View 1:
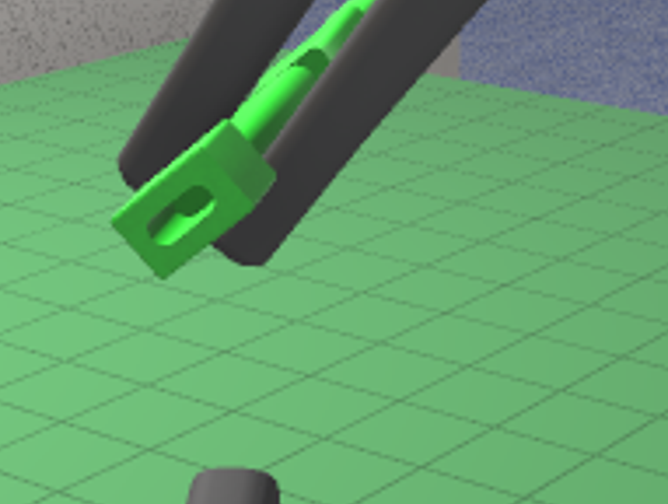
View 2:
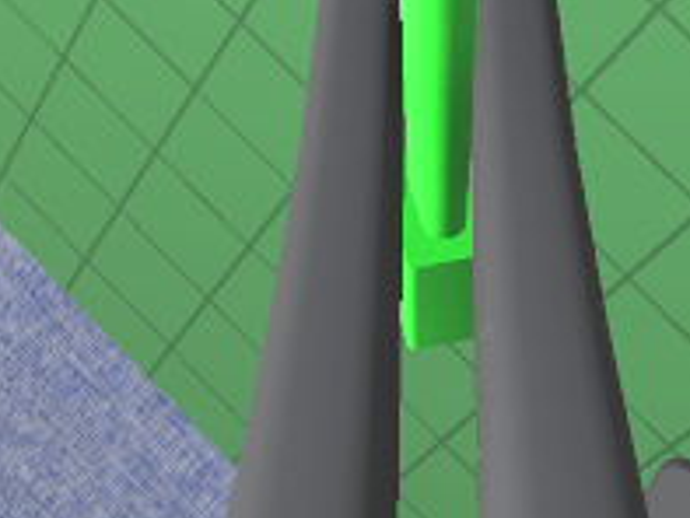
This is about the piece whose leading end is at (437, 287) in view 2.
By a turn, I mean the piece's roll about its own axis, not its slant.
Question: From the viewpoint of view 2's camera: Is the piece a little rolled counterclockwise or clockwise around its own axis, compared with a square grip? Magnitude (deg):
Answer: counterclockwise, 14°
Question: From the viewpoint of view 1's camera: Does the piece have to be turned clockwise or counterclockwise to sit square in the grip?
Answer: counterclockwise
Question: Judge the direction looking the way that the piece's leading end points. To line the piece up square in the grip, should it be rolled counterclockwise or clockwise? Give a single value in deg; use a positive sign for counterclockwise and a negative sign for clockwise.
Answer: -14
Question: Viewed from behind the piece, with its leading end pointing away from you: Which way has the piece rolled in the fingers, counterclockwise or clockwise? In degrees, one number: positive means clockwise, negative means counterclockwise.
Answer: -14
